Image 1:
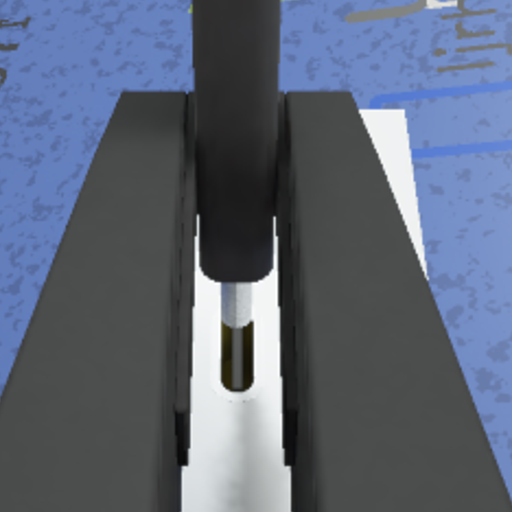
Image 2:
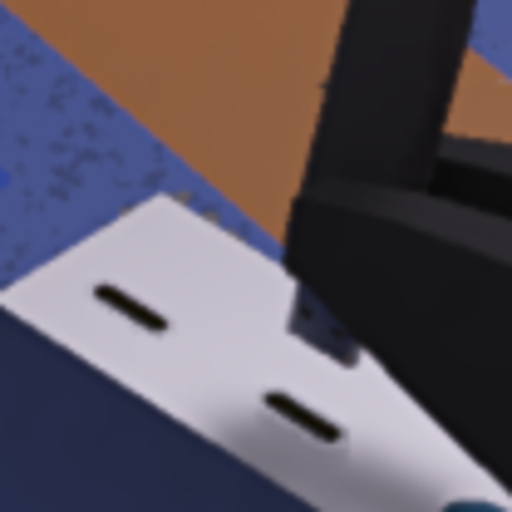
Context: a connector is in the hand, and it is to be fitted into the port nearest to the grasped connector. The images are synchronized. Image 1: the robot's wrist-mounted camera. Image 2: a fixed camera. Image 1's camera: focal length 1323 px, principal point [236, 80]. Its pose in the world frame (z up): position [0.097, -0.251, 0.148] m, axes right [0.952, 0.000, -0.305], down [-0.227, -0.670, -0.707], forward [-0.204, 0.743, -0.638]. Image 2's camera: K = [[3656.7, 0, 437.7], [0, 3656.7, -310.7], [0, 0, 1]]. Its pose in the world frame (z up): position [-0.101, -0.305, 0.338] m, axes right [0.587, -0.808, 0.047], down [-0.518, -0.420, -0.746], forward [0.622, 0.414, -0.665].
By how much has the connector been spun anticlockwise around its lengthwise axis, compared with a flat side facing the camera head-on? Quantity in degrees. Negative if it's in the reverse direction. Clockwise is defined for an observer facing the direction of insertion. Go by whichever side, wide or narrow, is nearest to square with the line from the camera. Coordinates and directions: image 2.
-27
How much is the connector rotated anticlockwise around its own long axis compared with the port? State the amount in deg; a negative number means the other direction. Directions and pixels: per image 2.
0
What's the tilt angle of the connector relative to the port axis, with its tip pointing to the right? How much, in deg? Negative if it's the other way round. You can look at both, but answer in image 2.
0
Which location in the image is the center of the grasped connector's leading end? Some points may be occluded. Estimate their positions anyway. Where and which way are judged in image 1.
[236, 288]
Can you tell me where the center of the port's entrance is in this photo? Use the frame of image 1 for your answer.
[237, 350]
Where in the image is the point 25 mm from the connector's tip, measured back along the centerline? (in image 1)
[236, 57]
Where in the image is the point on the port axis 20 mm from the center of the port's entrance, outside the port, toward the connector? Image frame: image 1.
[237, 190]
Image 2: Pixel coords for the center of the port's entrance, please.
[302, 417]
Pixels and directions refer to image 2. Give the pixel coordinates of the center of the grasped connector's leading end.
[321, 345]
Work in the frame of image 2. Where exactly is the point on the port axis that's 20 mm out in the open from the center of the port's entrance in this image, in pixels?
[347, 245]
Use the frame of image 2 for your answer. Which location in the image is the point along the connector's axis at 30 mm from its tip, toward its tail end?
[392, 79]
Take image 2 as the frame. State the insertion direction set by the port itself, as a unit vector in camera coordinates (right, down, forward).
[-0.22, 0.87, 0.44]
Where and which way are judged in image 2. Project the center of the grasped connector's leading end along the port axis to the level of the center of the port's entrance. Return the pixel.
[302, 418]
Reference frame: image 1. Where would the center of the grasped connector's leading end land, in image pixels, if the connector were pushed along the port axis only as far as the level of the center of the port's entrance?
[236, 352]
